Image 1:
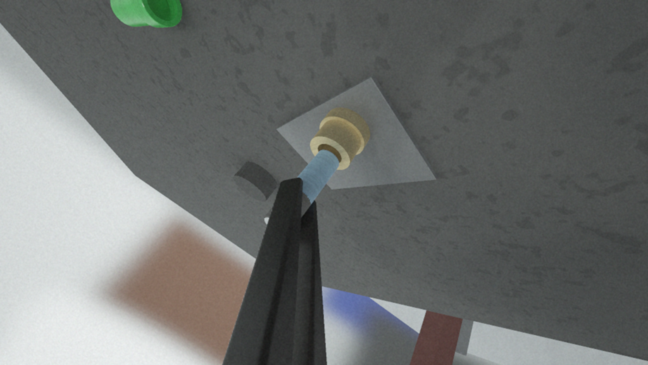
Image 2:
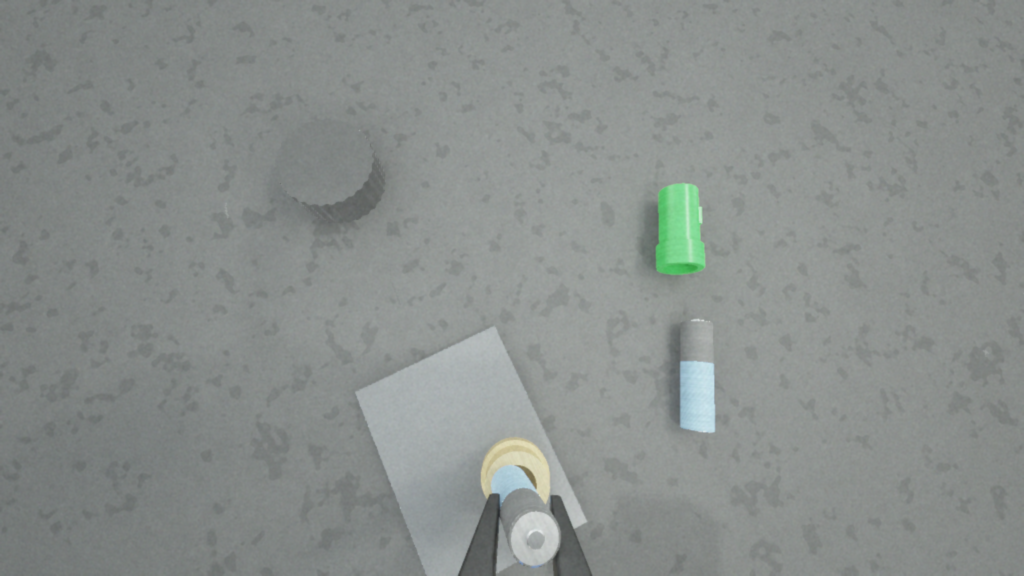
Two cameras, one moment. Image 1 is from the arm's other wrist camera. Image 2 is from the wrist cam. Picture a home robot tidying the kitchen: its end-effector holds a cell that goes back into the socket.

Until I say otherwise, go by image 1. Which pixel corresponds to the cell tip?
(328, 159)
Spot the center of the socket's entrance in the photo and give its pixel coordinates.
(329, 154)
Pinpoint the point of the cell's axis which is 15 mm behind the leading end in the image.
(314, 176)
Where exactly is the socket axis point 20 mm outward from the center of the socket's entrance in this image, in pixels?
(311, 180)
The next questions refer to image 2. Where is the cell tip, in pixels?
(509, 484)
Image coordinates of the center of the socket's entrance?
(517, 485)
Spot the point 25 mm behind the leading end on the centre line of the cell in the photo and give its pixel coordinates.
(519, 506)
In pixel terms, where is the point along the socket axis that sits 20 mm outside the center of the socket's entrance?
(520, 502)
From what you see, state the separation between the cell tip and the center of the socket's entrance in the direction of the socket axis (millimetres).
1
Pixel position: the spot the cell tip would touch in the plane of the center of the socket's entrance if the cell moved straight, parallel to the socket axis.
(509, 483)
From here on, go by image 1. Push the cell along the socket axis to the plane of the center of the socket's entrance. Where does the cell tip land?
(329, 157)
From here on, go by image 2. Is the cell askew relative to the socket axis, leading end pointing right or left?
left
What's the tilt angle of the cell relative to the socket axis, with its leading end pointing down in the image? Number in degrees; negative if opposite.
-0.8
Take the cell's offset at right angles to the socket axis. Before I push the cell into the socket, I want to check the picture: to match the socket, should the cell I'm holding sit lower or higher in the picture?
lower
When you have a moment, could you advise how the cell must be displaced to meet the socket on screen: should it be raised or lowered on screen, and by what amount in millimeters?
Lowered, 1 mm
